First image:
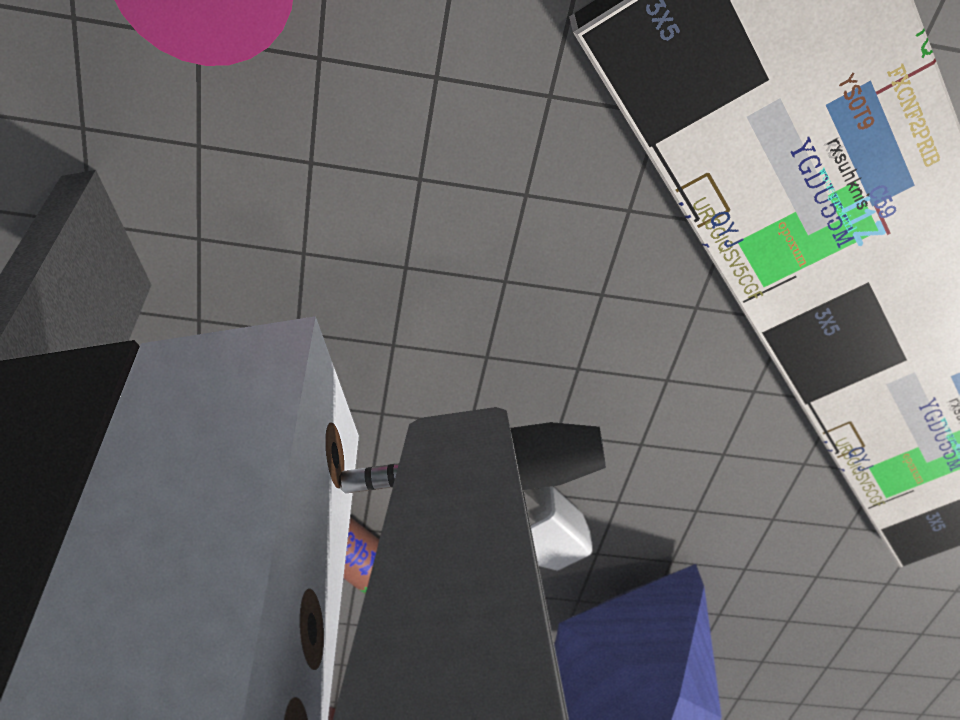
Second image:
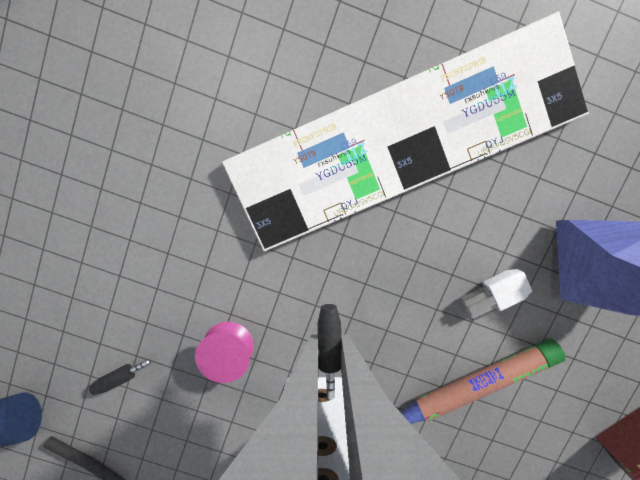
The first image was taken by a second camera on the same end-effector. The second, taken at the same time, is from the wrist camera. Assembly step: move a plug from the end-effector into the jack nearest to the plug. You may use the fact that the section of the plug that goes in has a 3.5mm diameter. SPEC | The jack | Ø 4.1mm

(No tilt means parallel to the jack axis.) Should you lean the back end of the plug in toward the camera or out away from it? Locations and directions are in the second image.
away
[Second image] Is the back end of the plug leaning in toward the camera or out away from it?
toward
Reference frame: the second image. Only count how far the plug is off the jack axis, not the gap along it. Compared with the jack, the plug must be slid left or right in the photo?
Left
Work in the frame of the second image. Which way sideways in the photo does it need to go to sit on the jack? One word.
left
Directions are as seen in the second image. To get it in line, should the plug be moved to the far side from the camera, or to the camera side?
To the far side from the camera, 2 mm.
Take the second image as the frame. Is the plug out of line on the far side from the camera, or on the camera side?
On the camera side, 2 mm.
